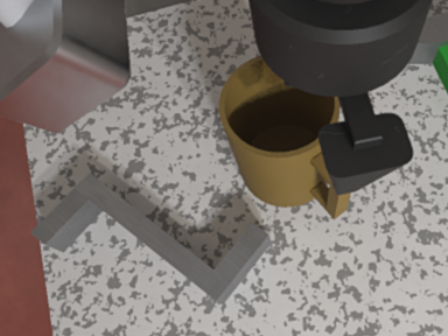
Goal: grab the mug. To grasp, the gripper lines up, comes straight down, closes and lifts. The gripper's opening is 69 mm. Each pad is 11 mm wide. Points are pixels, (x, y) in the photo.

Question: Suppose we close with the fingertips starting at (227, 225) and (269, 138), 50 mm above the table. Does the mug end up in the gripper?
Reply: Yes.
